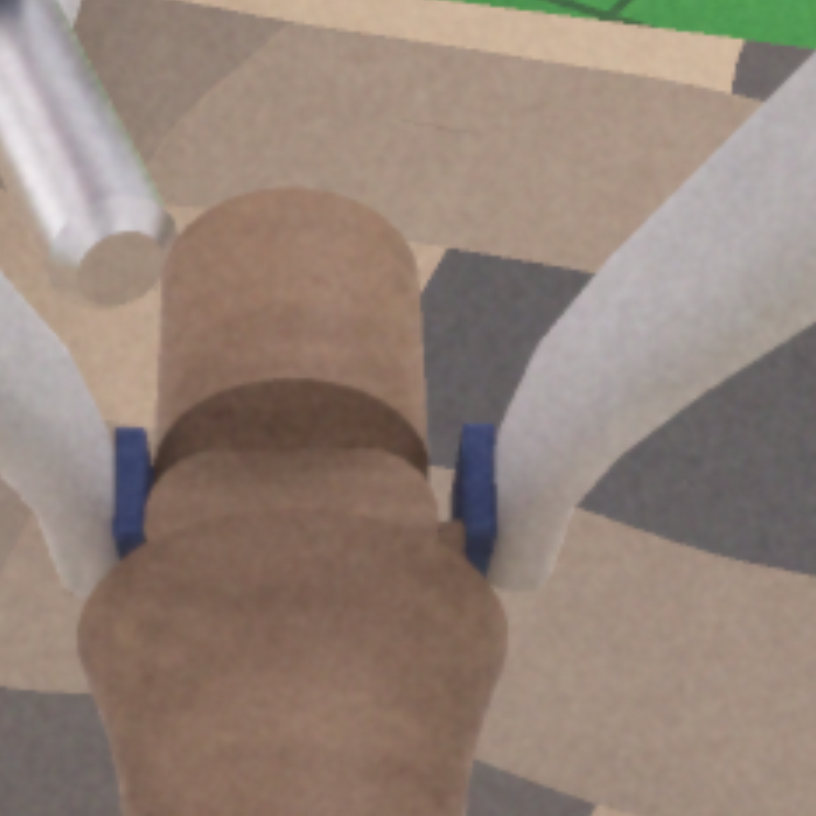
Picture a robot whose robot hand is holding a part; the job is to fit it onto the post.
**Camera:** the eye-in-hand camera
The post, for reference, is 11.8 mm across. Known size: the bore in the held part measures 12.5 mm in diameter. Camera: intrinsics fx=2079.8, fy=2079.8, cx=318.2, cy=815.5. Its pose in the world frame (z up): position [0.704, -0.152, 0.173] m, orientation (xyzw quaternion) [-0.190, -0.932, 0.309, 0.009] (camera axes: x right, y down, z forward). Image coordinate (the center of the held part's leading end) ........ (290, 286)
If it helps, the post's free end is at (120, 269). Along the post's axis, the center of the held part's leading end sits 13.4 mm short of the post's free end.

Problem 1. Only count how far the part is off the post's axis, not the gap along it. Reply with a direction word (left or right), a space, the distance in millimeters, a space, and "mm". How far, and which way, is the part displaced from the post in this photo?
right 11.7 mm
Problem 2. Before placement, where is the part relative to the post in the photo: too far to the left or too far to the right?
It's too far to the right.
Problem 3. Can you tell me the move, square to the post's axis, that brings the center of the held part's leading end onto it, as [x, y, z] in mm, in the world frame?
[10.8, -0.3, -4.9]
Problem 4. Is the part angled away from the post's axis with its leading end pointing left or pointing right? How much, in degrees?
right, 20°
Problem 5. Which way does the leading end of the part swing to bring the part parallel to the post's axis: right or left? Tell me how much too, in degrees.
left, 20°
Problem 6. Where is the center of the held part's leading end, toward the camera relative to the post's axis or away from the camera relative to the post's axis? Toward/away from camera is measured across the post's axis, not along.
toward
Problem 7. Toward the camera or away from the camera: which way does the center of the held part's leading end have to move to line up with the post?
away
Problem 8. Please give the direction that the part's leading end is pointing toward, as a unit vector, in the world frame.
[-0.35, -0.93, 0.06]
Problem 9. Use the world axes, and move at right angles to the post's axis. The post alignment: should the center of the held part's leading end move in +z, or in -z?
-z
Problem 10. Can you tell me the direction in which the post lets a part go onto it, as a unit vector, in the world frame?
[0.00, -1.00, 0.06]
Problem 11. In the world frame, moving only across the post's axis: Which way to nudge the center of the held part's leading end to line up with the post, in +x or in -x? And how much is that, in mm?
+x, 10.8 mm
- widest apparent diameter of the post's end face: 91 px
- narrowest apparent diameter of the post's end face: 69 px
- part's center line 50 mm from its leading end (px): (294, 813)
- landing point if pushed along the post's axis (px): (233, 184)
